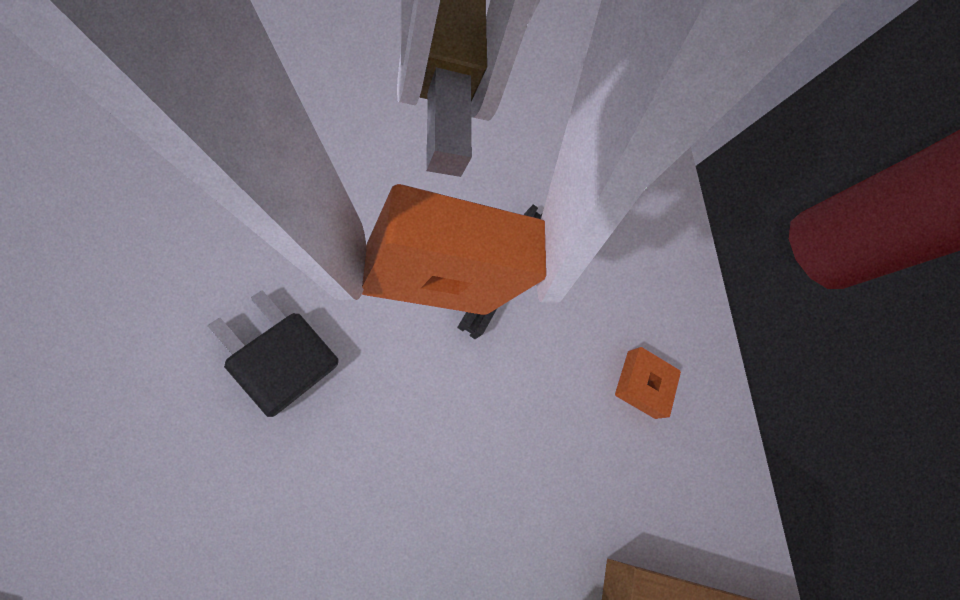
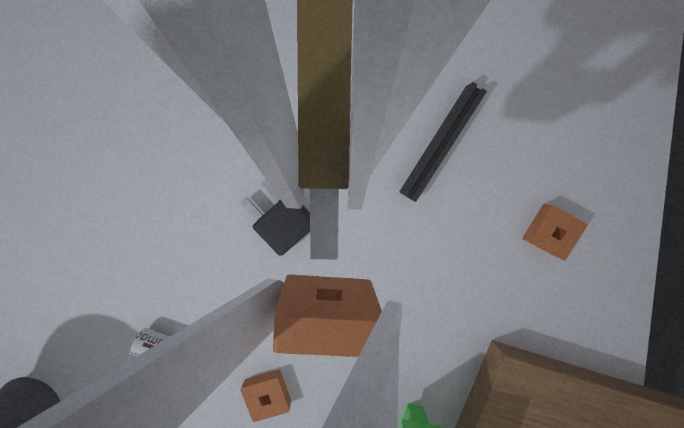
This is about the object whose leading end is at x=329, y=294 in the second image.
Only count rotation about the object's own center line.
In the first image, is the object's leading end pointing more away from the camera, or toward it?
Away
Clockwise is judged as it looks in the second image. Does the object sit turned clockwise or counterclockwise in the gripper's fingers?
Counterclockwise
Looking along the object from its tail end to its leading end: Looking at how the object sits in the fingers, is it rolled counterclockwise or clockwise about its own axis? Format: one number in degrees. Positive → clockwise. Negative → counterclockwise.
22
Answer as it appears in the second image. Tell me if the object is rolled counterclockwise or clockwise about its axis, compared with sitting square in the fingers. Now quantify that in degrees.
22° counterclockwise
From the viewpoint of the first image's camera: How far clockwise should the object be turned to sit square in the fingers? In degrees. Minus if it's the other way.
-22
